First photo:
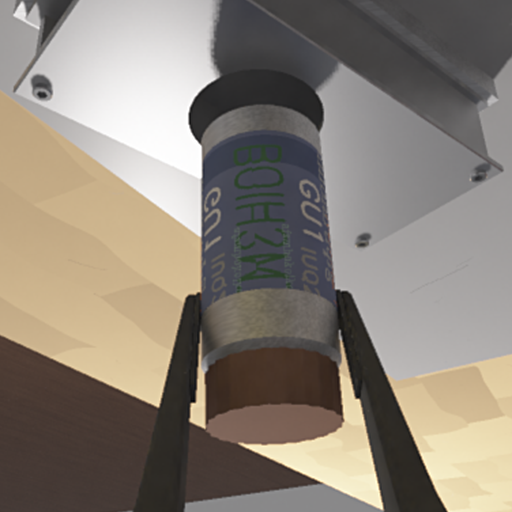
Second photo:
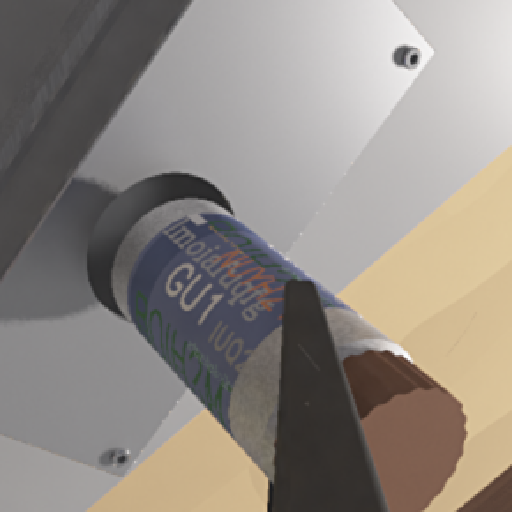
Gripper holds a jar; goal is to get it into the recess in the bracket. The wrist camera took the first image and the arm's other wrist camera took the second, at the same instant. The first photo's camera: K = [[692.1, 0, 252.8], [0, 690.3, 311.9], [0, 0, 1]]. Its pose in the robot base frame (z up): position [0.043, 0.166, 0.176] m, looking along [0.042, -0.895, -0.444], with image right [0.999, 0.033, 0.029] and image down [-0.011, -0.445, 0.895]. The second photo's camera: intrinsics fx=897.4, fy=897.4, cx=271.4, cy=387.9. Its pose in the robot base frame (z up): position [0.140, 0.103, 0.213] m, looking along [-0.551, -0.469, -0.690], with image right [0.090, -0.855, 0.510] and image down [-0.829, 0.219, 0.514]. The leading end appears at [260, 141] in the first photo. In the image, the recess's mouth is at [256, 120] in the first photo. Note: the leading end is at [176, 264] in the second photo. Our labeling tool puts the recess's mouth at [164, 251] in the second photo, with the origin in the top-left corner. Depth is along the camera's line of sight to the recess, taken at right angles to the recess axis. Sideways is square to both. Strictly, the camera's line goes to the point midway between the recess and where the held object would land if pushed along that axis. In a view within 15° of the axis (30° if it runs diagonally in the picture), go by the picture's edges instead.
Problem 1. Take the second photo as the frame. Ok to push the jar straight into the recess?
Yes. It's lined up and straight, so guide it straight in.
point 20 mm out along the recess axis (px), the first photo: [258, 181]
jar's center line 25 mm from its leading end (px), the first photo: [264, 221]
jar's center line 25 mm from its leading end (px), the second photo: [232, 317]
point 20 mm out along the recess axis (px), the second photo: [206, 291]
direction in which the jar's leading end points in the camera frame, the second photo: [-0.51, -0.51, 0.69]
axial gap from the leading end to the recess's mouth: 7.9 mm
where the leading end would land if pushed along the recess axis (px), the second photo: [160, 249]
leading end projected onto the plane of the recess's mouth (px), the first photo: [259, 117]
